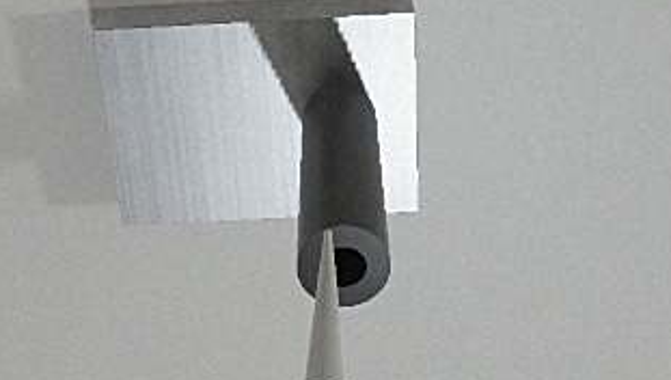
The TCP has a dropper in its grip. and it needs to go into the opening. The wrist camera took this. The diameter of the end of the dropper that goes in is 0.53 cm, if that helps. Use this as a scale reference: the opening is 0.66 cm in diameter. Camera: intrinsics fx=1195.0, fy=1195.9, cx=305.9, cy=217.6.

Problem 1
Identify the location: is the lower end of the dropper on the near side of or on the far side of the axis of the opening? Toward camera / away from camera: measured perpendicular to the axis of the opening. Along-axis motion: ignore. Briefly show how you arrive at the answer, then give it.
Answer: Leading end at (328, 232), opening at (343, 267)
Gap along the axis ≈ 1.1 mm
Pushed straight in, it lands at (328, 228)
Its miss has a component of 38.4 px to the near side
Scale that way ≈ 6.14 px/mm
Offset = 38.4 / 6.14 = 6.3 mm
So: Near side
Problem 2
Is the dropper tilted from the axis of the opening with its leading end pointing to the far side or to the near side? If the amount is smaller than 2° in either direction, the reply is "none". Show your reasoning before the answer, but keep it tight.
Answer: If it were straight, the dropper would be seen about 29° from end-on
It's seen about 30° from end-on
Its back end leans 30 - 29 = 1° to the far side, so its leading end points to the near side
So: none
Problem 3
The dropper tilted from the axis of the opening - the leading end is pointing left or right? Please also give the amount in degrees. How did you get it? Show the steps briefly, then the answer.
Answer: Leading end at (328, 232)
30 mm back along its center line: (325, 362)
If it were straight, that would be at (328, 359)
The difference has a component of 3.3 px left
At about 8.55 px/mm, that's 3.3 / 8.55 = 0.4 mm
Its back end leans asin(0.4 / 30) = 1° that way, so its leading end points right
So: 1° right
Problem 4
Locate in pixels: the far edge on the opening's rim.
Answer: (343, 286)
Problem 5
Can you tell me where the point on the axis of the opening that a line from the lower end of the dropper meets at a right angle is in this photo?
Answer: (343, 271)
